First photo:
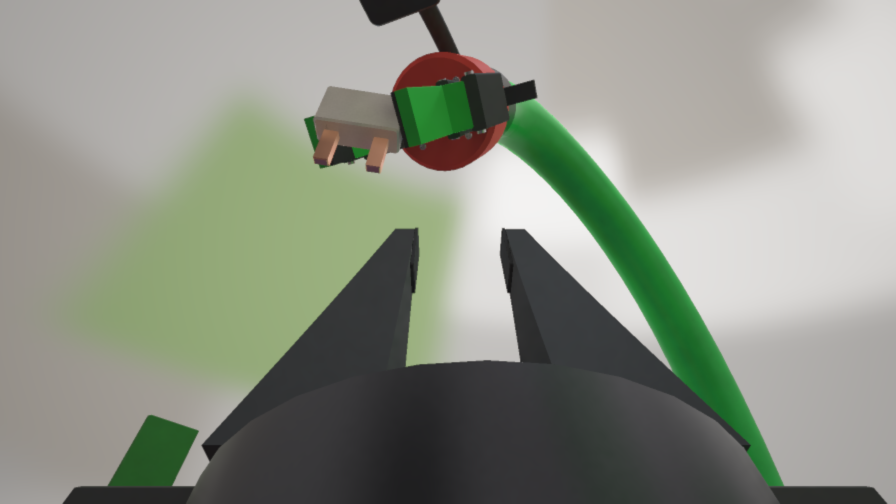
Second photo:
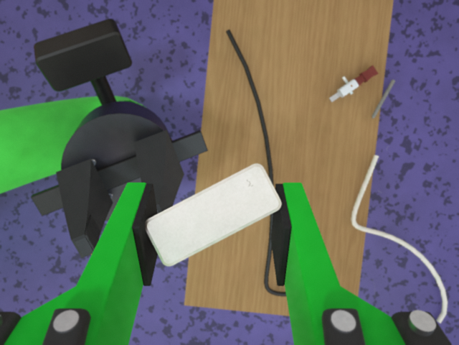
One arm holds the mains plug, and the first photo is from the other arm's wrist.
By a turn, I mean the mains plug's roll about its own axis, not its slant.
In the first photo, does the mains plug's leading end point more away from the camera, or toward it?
toward
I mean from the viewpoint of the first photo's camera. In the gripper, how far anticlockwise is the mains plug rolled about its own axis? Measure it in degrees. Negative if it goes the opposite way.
-27
